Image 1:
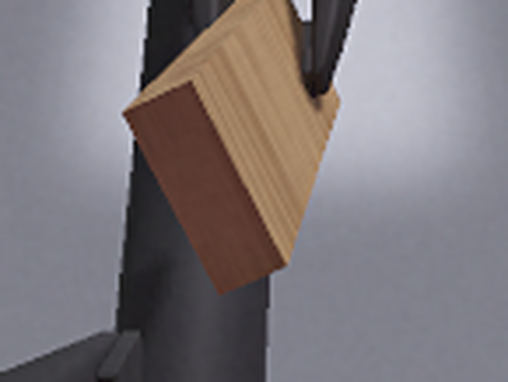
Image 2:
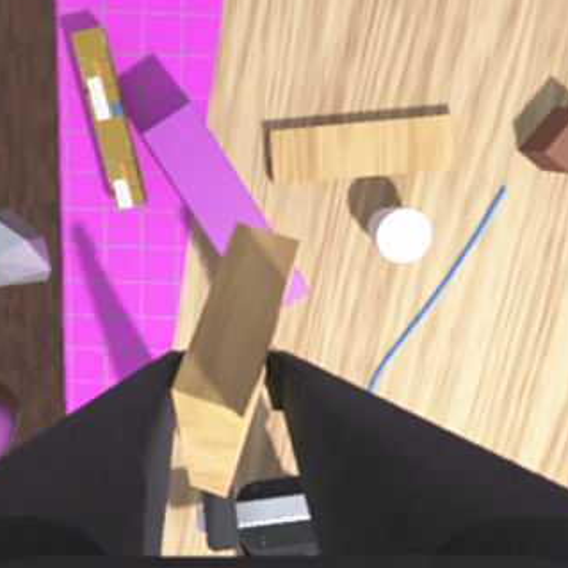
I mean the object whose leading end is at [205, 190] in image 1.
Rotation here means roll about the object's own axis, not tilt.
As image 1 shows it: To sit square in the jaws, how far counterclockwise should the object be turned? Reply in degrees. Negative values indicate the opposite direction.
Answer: -19.2
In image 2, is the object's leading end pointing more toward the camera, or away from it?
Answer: away
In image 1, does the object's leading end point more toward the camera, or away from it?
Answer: toward
